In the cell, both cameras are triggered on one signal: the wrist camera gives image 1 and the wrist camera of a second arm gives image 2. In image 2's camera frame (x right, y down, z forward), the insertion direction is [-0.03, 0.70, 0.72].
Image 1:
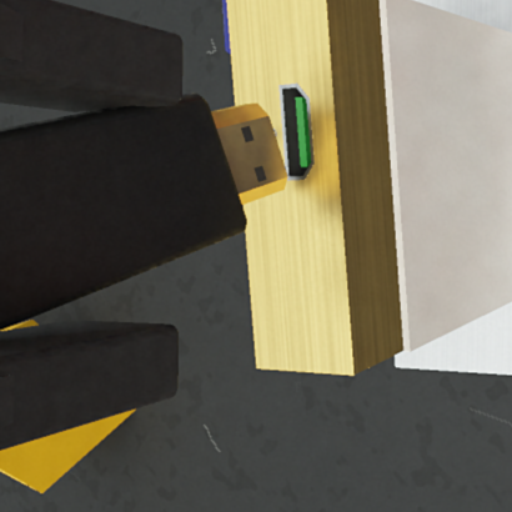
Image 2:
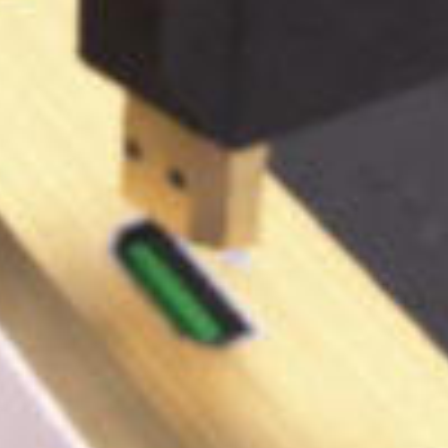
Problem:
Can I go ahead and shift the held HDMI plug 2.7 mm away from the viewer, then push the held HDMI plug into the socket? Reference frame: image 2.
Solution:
No. That move goes the wrong way. Tilt the held HDMI plug's rear end 17 degrees toward the viewer, pivoting on its leading end. Move the held HDMI plug 2.7 mm toward the viewer. Then push it straight in.
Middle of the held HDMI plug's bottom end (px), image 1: (270, 146)
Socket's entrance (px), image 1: (297, 132)
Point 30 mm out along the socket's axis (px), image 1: (86, 128)
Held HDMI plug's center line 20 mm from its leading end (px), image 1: (128, 188)
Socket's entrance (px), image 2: (174, 282)
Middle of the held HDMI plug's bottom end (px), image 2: (180, 217)
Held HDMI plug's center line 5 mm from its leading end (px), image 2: (183, 150)
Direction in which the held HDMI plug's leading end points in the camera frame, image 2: [-0.04, 0.88, 0.48]
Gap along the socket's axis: 3.8 mm
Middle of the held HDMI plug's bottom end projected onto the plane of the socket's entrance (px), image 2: (177, 257)
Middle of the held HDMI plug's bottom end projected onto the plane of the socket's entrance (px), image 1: (290, 146)

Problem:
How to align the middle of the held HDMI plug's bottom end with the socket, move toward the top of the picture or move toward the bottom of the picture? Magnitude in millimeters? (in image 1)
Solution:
Up, 2.3 mm

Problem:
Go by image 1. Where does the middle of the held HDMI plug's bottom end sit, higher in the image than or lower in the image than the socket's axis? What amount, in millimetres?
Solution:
Lower, 2.3 mm
